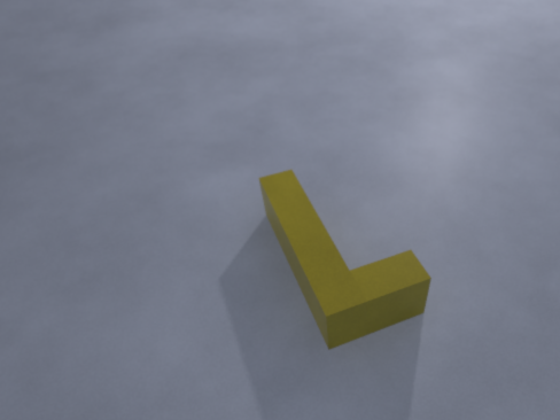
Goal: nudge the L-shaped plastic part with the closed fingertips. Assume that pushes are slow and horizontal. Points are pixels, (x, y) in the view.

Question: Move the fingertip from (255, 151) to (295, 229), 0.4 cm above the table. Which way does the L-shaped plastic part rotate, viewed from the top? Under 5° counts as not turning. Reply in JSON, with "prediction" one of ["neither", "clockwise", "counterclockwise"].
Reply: {"prediction": "neither"}
